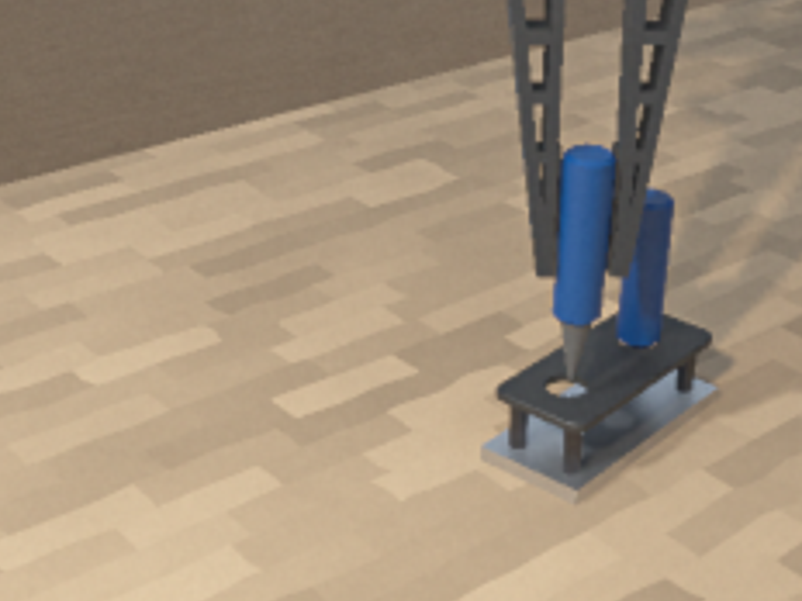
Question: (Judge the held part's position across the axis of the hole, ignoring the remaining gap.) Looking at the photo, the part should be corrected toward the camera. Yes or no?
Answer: No

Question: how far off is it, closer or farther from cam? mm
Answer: closer, 7.5 mm

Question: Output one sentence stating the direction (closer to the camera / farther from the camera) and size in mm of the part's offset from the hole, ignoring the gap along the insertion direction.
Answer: The part is 7.5 mm closer to the camera.
